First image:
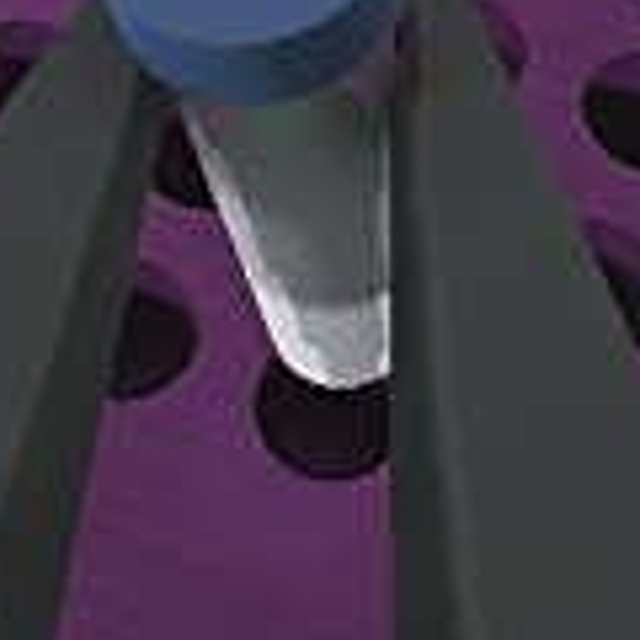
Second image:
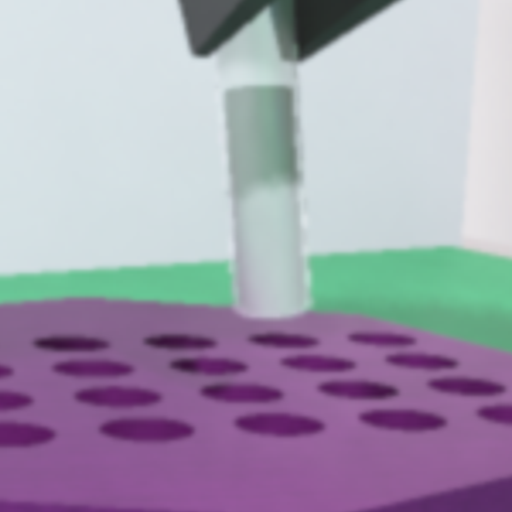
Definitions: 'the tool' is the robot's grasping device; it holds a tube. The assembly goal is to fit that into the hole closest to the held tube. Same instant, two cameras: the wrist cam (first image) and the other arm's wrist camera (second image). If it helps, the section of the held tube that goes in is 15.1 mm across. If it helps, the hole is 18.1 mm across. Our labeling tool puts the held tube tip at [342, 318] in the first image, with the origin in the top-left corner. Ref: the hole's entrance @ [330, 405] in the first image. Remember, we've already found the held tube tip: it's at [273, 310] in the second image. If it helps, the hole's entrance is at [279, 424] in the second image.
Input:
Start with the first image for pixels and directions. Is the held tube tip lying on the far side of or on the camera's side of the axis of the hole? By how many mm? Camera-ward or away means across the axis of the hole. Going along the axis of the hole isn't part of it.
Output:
2.9 mm to the far side
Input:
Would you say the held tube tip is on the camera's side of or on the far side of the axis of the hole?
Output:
Far side
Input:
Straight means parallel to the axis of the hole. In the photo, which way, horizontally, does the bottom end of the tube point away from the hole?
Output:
Right
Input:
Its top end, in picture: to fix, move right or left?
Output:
right
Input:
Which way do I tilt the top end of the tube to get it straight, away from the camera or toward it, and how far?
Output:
Away from the camera, 4 degrees
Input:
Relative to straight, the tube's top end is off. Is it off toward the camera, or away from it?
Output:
toward
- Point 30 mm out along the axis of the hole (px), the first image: [354, 322]
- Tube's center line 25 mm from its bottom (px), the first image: [321, 232]
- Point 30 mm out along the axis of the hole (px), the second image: [286, 272]
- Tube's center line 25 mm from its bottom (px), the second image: [264, 183]
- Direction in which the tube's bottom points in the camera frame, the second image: [0.03, 0.93, 0.36]
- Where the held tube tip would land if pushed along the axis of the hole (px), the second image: [268, 421]
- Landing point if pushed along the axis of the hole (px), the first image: [327, 380]
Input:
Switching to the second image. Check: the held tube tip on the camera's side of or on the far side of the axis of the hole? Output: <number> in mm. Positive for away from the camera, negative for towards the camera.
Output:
2.2
